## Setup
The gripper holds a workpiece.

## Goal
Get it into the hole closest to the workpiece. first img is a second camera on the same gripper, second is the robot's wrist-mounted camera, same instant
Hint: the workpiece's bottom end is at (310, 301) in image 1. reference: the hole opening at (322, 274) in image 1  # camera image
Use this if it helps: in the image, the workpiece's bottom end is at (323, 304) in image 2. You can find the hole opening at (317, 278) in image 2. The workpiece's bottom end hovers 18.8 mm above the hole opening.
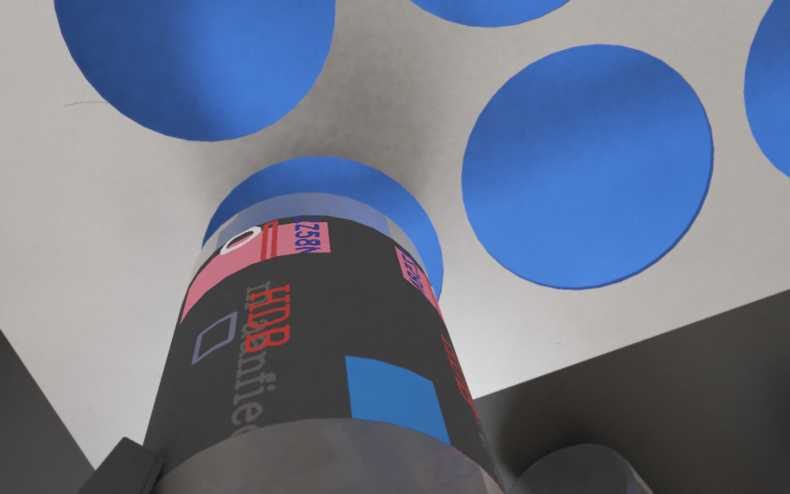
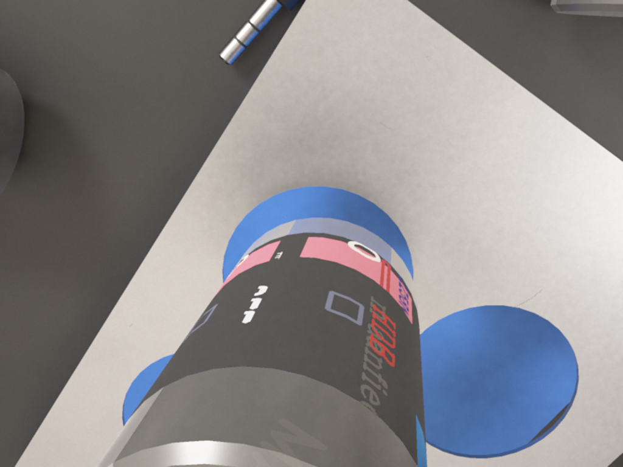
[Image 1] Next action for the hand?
Tilt the workpiece's rear end 5.8 degrees to the left and 3.0 degrees nearer to the camera, pivoting on its leading end. Then slide it straight in.
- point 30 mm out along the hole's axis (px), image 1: (314, 327)
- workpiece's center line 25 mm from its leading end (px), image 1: (312, 359)
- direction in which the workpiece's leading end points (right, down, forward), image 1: [-0.12, -0.42, 0.90]
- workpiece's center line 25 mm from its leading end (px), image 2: (311, 345)
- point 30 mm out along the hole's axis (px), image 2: (315, 321)
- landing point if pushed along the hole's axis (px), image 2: (323, 278)
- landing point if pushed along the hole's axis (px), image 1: (315, 270)

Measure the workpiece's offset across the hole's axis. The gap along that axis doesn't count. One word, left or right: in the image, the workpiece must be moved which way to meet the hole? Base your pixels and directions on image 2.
left
